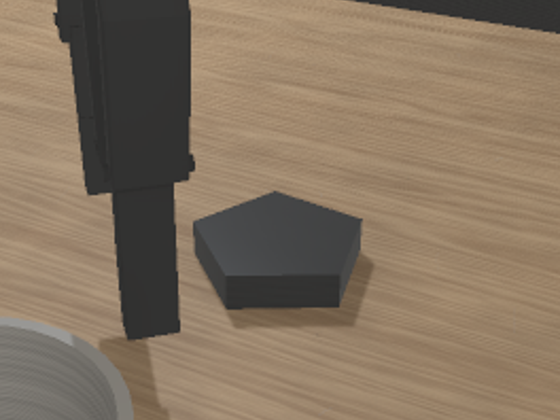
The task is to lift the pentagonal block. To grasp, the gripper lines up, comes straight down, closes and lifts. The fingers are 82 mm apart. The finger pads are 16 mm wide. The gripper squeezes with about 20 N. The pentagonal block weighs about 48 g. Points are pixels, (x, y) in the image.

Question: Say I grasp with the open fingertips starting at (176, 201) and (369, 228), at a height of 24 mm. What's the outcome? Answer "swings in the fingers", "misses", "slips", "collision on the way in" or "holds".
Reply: misses
